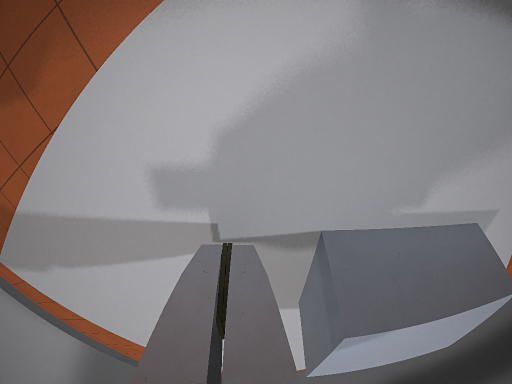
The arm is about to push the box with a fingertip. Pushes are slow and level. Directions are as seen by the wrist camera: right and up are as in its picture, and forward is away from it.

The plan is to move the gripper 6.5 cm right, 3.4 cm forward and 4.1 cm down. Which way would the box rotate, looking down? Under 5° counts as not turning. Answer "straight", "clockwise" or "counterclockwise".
counterclockwise

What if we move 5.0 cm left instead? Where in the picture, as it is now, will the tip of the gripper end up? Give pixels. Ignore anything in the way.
(113, 248)
